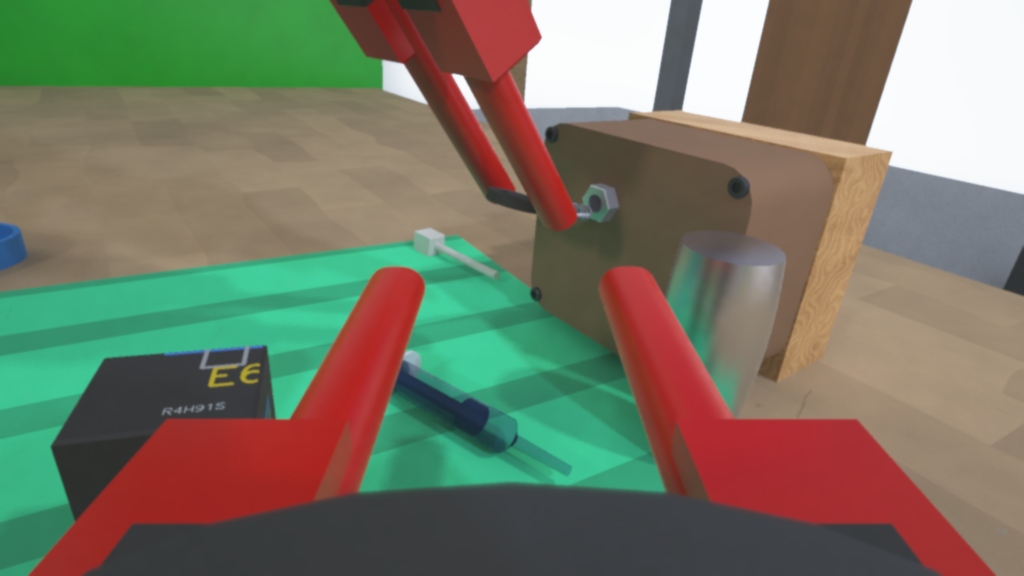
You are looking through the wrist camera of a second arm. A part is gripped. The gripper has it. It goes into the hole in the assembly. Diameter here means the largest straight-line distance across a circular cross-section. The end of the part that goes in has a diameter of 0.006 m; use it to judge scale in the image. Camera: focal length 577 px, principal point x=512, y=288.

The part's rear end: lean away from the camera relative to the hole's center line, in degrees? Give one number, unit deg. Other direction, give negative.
-5
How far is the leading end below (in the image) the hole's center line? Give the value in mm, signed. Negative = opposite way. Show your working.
Leading end at x=585, y=213, hole at x=594, y=203
Gap along the axis ≈ 3.0 mm
Pushed straight in, it lands at x=591, y=212
Its miss has a component of 7.9 px down in the image
Scale that way ≈ 2.7 px/mm
Offset = 7.9 / 2.7 = 2.9 mm
Answer: 2.9
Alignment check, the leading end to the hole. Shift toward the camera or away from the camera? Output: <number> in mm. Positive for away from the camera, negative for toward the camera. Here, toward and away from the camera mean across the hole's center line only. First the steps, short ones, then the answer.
Leading end at x=585, y=213, hole at x=594, y=203
Gap along the axis ≈ 3.0 mm
Pushed straight in, it lands at x=591, y=212
Its miss has a component of 4.3 px away from the camera
Scale that way ≈ 1.9 px/mm
Offset = 4.3 / 1.9 = 2.3 mm
Answer: -2.3
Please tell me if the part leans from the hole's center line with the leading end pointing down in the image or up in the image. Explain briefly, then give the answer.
Leading end at x=585, y=213
30 mm back along its center line: x=525, y=202
If it were straight, that would be at x=522, y=224
The difference has a component of 20.9 px up in the image
At about 2.97 px/mm, that's 20.9 / 2.97 = 7.0 mm
Its rear end leans asin(7.0 / 30) = 13° that way, so its leading end points down in the image
Answer: down
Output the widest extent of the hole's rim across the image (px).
19 px
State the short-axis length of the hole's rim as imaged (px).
13 px
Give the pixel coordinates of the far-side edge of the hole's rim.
x=588, y=204
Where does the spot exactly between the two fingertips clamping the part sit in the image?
x=529, y=206
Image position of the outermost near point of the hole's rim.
x=601, y=202
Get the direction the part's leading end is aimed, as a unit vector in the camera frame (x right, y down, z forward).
[0.76, 0.04, 0.65]
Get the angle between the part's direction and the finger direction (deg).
39 degrees
